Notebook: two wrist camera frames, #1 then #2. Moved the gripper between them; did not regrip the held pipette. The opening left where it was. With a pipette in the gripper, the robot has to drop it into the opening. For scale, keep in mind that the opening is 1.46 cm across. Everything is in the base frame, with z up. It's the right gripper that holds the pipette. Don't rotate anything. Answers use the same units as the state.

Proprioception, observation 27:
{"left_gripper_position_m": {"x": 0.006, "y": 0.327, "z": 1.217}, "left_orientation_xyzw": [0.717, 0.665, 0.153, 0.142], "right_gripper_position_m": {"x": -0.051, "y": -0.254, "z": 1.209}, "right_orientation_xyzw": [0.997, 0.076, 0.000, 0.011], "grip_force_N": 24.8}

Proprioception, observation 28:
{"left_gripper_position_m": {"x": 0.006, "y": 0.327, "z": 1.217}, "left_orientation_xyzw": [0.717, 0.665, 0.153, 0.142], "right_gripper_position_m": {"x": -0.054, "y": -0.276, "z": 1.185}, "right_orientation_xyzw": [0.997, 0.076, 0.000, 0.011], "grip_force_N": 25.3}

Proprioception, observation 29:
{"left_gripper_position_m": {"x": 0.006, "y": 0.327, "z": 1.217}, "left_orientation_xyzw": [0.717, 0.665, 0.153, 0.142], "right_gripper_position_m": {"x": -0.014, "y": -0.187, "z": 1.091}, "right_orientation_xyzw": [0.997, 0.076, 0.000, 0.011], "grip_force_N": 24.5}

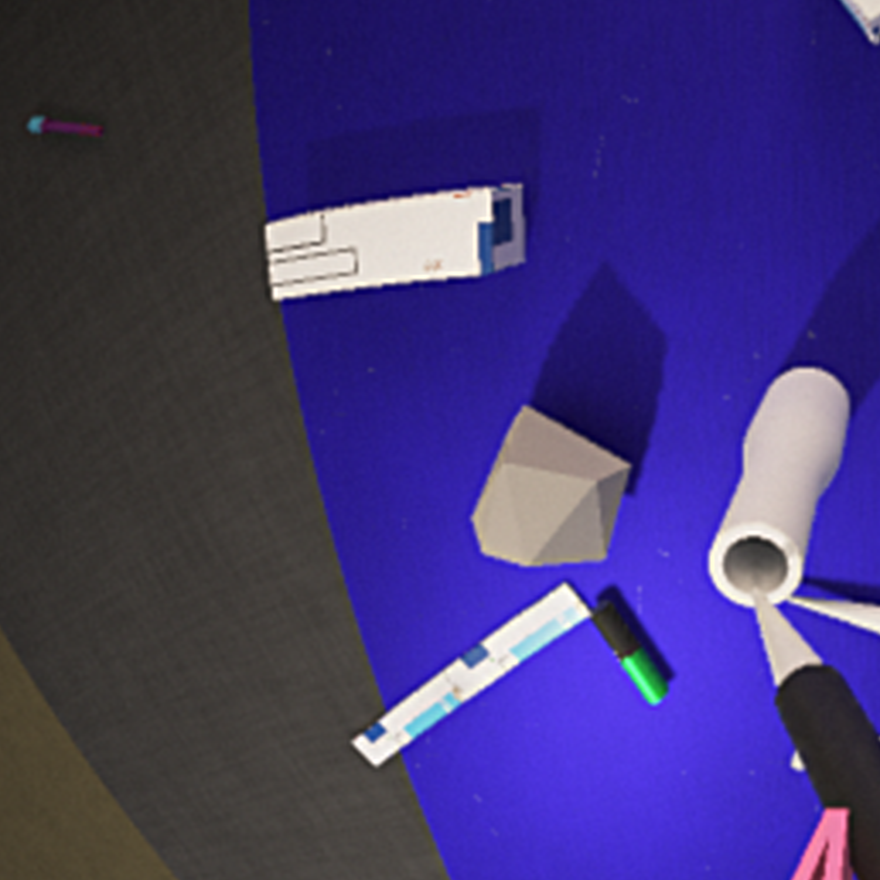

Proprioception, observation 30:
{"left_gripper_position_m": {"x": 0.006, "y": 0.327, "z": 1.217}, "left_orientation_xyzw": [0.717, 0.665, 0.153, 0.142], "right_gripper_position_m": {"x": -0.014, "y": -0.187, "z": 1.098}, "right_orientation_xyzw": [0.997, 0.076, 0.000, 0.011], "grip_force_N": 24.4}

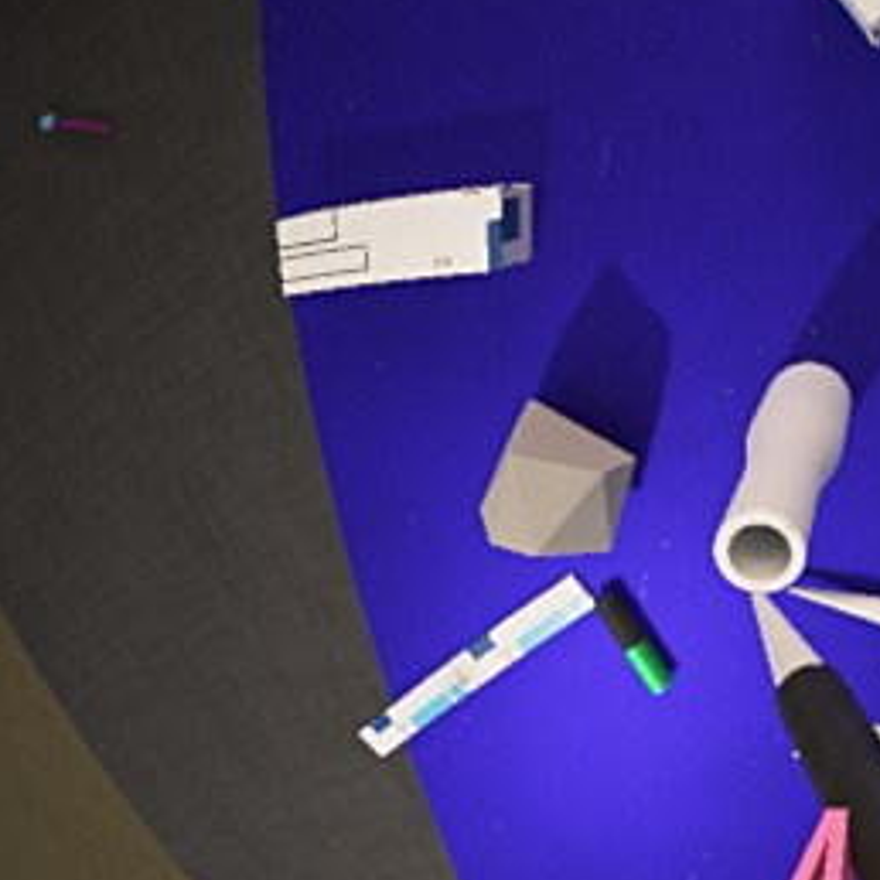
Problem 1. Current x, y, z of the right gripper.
{"x": -0.014, "y": -0.187, "z": 1.098}
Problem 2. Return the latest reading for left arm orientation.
[0.717, 0.665, 0.153, 0.142]
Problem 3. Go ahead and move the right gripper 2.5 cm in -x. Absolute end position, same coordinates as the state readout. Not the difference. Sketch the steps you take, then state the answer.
Now at {"x": -0.014, "y": -0.187, "z": 1.098}
Move by {"x": -0.025, "y": 0.000, "z": 0.000}
x: -0.014 - 0.025 = -0.039
y: -0.187 + 0.000 = -0.187
z: 1.098 + 0.000 = 1.098
Answer: {"x": -0.039, "y": -0.187, "z": 1.098}
